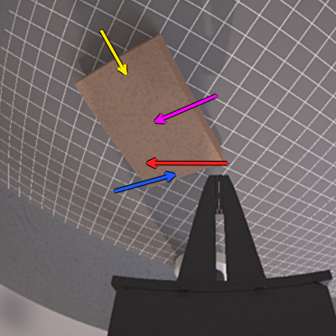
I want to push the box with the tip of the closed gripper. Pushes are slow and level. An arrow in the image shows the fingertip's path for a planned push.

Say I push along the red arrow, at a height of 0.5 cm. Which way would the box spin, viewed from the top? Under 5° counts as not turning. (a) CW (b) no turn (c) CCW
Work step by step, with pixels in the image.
The push goes from [226, 163] to [148, 163].
In the image, it goes mostly left.
The center of mass is at [151, 119].
The push's line passes below the center of mass.
Pushing left, below the center of mass, turns it clockwise.
Answer: a
